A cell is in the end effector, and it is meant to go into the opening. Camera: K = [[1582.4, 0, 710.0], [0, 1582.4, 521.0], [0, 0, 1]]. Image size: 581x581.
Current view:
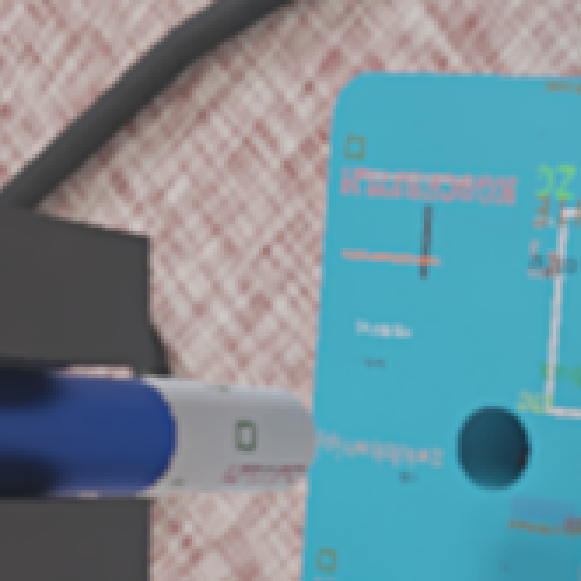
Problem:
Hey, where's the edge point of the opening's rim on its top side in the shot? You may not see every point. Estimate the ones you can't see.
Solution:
(491, 405)
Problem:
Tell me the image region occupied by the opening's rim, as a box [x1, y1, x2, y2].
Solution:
[456, 405, 531, 491]
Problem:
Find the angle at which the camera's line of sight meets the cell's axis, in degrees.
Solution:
37°
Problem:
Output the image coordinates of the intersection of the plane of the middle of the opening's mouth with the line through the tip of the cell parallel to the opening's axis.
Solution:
(493, 433)
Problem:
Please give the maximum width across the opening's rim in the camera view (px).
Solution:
86 px
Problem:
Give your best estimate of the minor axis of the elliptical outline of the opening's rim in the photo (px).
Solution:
75 px
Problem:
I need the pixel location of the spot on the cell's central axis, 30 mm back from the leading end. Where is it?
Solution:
(49, 433)
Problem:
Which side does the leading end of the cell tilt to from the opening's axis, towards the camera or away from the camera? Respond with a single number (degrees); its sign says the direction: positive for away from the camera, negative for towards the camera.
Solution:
0
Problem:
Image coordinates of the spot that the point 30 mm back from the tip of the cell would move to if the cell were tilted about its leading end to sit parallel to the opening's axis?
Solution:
(48, 447)
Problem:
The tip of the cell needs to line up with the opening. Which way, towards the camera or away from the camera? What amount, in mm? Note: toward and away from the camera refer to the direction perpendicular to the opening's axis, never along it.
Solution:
away, 0.1 mm
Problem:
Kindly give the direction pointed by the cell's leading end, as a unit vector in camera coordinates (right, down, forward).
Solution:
[0.37, -0.03, 0.93]
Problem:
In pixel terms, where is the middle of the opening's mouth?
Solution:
(493, 448)
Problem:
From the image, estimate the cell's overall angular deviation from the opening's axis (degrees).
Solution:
2°
